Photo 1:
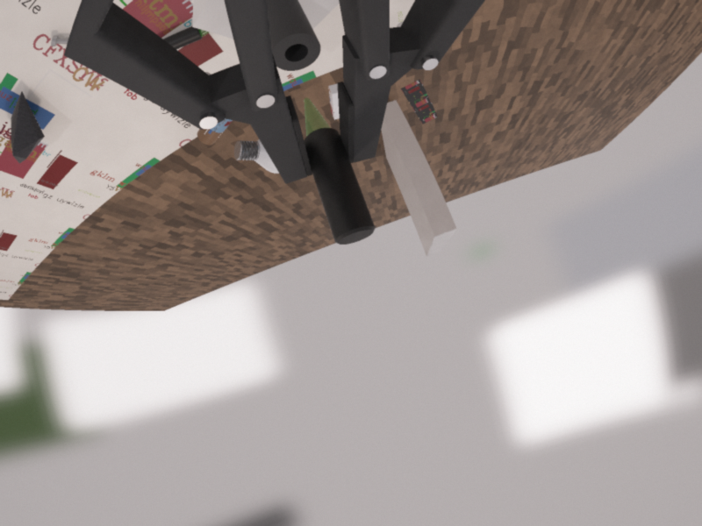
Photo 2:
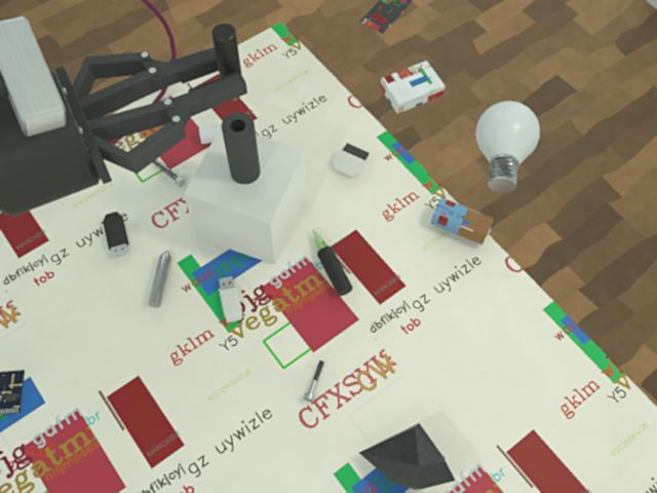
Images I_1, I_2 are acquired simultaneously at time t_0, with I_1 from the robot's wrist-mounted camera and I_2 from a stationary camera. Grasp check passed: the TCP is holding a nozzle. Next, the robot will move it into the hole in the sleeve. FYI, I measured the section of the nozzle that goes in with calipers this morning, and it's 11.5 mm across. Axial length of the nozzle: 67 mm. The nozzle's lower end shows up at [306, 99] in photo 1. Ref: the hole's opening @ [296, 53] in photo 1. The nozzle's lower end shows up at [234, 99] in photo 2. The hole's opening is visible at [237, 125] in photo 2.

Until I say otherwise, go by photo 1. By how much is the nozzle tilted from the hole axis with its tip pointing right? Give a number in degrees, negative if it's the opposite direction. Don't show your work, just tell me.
0

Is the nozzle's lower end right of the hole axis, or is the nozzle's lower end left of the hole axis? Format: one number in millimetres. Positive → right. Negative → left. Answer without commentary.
-3
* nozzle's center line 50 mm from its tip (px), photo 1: [341, 196]
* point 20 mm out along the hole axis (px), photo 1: [306, 77]
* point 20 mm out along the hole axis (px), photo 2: [235, 108]
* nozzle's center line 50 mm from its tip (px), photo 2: [226, 49]
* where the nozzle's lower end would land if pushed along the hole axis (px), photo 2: [239, 128]
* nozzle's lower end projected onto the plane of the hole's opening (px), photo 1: [290, 54]
